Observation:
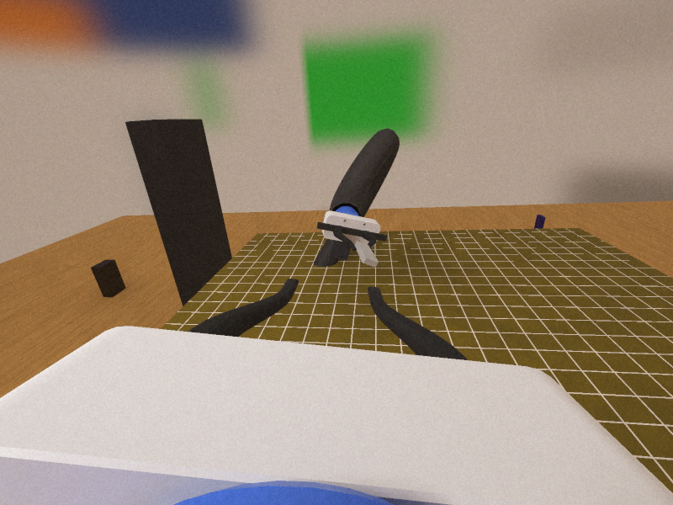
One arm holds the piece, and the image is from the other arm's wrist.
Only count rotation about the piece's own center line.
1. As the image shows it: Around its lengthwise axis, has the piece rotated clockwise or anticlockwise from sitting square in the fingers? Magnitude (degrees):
Clockwise, 10.5 degrees
